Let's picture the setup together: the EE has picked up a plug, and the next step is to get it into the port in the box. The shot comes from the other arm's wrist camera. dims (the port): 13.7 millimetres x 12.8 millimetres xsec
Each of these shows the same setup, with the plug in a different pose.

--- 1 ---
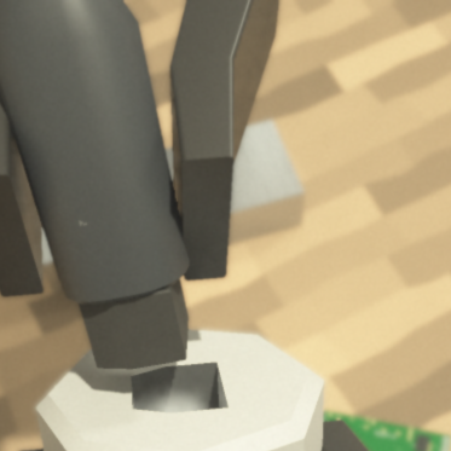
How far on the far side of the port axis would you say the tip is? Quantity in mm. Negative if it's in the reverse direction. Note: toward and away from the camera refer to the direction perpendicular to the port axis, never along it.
+1
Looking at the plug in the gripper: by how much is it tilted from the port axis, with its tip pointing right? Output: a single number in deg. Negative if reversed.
+8

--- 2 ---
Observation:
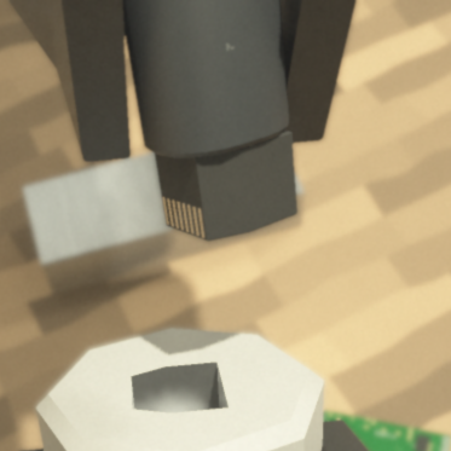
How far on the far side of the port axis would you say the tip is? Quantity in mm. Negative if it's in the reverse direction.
0
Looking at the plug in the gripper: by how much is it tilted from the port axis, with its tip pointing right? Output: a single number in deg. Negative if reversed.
+5

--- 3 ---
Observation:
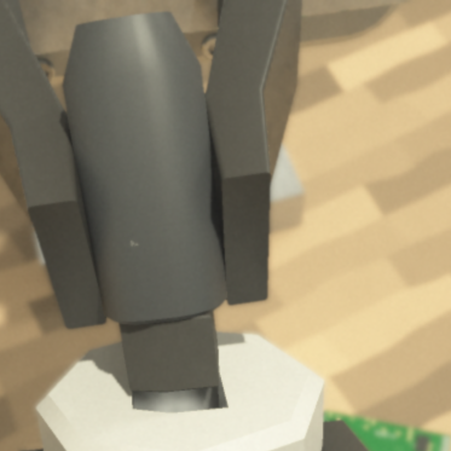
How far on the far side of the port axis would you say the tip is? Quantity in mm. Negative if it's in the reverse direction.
+1
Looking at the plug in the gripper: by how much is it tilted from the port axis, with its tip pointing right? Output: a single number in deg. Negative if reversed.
+4

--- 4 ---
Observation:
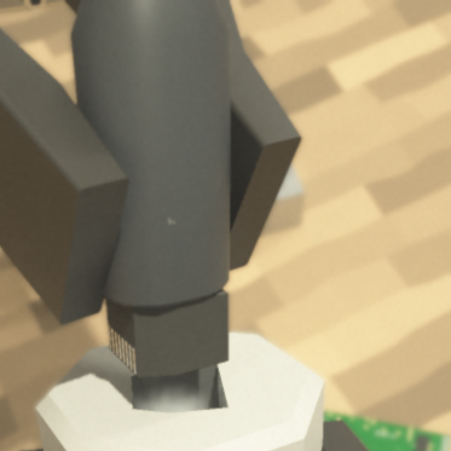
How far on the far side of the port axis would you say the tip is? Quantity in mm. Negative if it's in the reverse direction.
-2
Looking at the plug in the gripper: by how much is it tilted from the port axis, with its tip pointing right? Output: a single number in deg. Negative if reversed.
-2

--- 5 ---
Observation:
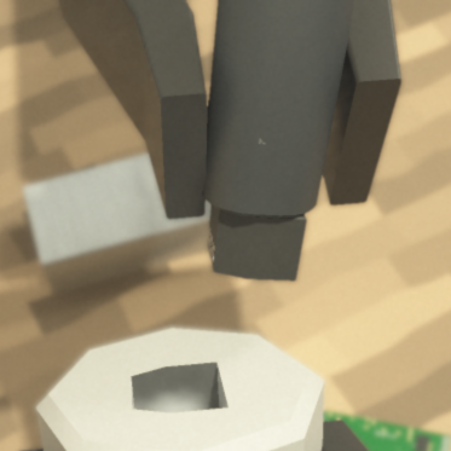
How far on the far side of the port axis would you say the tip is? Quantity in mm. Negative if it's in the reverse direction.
+19
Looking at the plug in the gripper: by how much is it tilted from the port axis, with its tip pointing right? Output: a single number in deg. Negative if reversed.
-8

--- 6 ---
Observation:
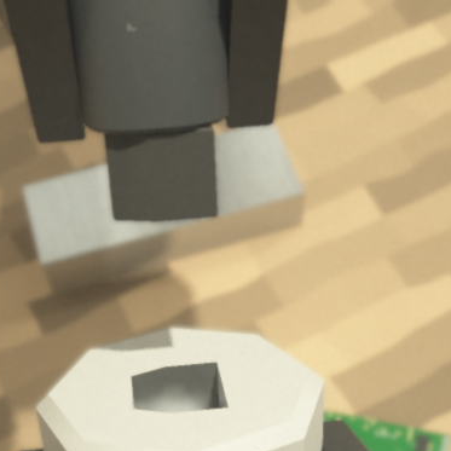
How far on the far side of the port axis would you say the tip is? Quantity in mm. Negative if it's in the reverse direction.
0
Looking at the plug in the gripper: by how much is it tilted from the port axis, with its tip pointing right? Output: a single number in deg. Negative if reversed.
0

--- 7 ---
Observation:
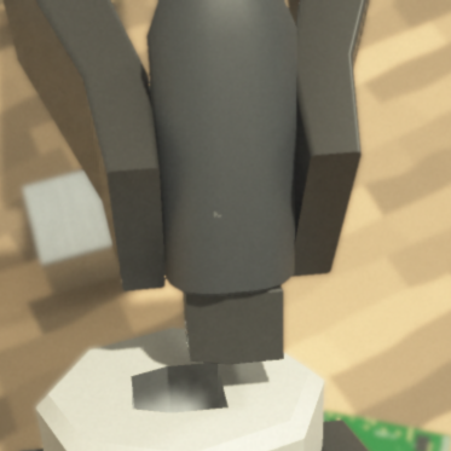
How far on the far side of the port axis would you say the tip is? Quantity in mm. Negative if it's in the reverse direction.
+2
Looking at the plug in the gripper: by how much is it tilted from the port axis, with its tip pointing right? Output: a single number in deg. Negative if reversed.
0

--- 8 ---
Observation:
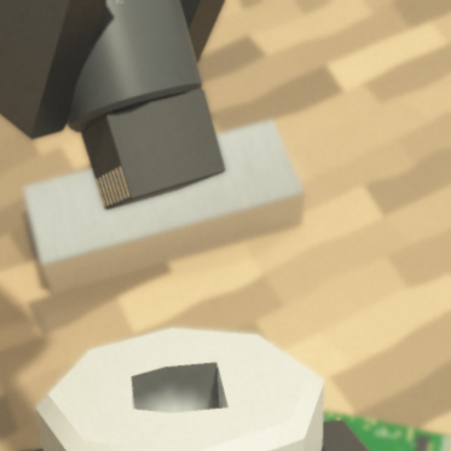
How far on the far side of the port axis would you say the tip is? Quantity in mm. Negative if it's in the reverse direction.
+3
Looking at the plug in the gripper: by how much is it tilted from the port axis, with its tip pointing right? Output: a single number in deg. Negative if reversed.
+12
